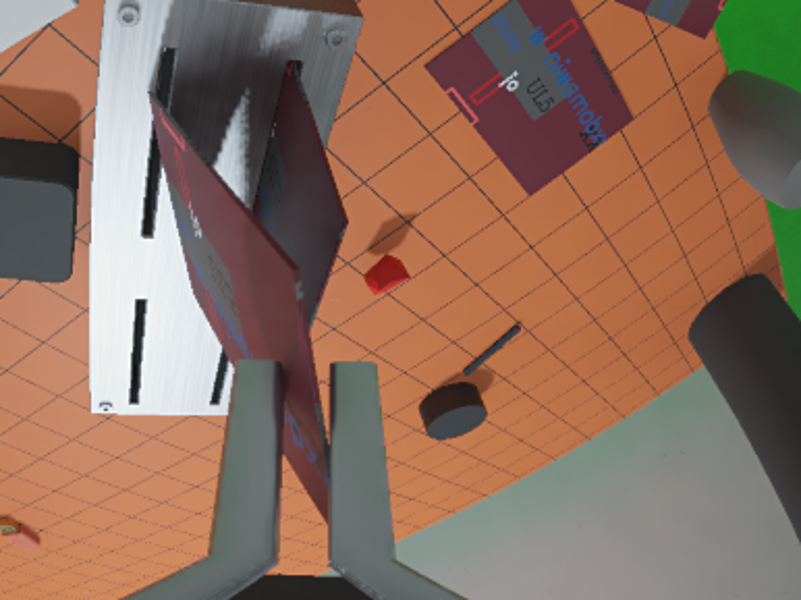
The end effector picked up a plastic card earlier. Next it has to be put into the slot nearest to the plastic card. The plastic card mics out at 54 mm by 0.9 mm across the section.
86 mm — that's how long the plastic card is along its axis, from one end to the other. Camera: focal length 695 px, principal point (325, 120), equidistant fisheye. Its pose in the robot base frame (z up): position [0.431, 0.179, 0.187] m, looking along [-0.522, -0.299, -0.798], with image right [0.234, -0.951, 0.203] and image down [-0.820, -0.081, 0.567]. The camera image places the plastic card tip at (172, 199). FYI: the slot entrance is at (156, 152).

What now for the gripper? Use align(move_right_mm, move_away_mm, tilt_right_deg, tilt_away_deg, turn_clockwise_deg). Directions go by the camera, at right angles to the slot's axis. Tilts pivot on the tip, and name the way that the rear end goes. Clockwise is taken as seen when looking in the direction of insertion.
align(-3.4, -8.3, -12, 18, 15)
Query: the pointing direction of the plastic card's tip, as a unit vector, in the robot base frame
[-0.33, 0.16, -0.93]
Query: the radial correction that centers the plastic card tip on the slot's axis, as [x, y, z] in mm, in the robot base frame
[7.8, 4.4, 0.0]
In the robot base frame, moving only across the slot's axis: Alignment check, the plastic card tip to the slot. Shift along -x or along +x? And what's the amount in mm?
8 mm +x
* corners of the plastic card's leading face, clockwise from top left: (148, 97), (152, 96), (194, 288), (191, 289)
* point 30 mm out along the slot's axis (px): (158, 240)
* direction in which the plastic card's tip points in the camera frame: [-0.42, -0.27, 0.87]
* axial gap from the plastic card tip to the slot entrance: 8 mm
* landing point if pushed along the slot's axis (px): (171, 179)
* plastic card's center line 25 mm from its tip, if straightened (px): (176, 276)
